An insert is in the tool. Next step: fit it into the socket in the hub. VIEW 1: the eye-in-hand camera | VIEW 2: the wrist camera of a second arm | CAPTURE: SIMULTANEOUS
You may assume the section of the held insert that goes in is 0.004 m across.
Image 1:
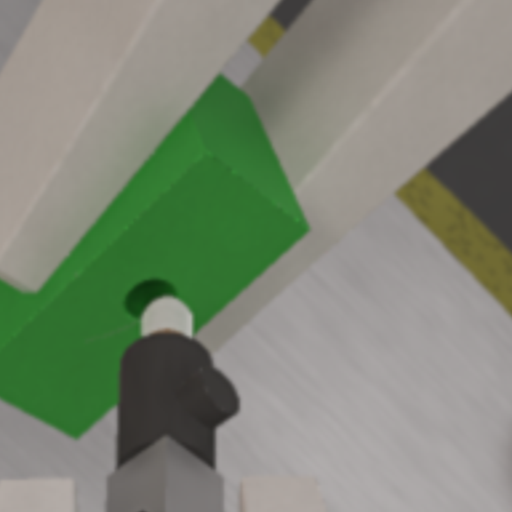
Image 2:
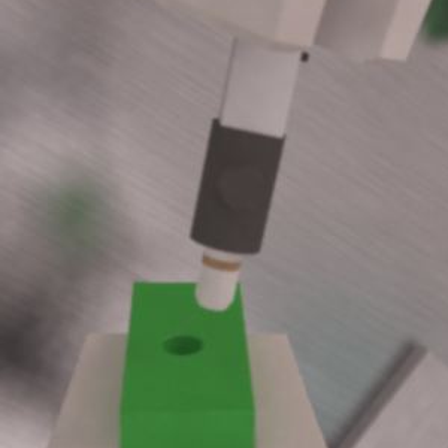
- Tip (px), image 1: [167, 311]
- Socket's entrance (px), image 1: [151, 301]
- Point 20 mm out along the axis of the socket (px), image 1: [208, 465]
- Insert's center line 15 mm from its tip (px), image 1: [166, 440]
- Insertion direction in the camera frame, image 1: [-0.27, -0.74, 0.61]
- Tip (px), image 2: [212, 305]
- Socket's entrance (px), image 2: [182, 344]
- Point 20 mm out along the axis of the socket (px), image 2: [181, 171]
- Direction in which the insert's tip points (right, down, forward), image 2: [-0.21, 0.91, 0.35]
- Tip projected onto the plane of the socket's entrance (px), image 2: [211, 357]
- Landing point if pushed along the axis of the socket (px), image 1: [149, 261]
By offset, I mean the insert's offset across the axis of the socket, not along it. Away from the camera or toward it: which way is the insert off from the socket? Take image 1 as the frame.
toward
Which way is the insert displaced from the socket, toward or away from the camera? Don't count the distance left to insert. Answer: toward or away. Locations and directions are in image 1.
toward
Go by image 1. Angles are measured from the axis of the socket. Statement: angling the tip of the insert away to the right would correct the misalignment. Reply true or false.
false
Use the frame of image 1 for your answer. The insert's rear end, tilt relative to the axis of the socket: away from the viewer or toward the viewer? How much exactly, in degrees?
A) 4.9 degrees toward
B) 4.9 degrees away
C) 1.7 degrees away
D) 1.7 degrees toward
A
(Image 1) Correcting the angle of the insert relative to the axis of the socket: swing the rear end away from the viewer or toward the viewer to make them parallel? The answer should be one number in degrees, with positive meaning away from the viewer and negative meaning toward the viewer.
+4.9
